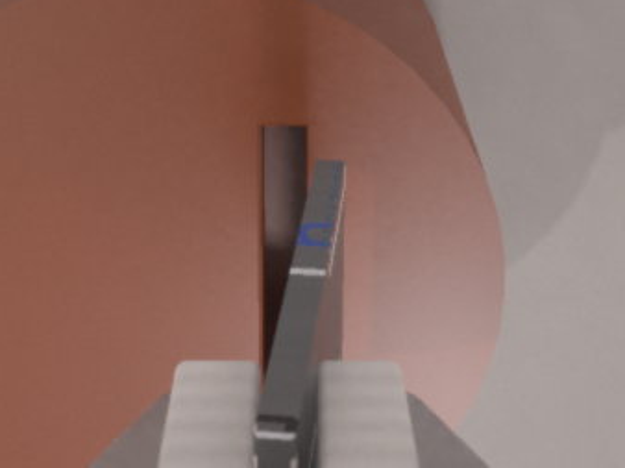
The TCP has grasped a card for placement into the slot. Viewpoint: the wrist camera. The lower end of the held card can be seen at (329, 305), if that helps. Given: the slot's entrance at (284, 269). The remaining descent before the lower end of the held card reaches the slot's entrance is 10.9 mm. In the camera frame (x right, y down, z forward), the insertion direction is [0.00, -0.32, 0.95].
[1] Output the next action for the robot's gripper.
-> Tilt the card's tail end 7° right, pivoting on its leading end. Move the card 3.4 mm left and 3.0 mm away from the camera. Then guide it straight in.
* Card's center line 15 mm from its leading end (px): (308, 428)
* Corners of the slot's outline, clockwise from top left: (261, 127), (308, 127), (306, 400), (263, 400)
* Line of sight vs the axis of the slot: 29°
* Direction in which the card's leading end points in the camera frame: [0.12, -0.32, 0.94]
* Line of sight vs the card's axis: 31°
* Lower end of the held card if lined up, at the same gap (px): (284, 341)
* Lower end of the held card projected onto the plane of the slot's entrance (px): (325, 235)
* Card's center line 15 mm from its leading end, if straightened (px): (336, 429)
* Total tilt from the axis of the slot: 7°
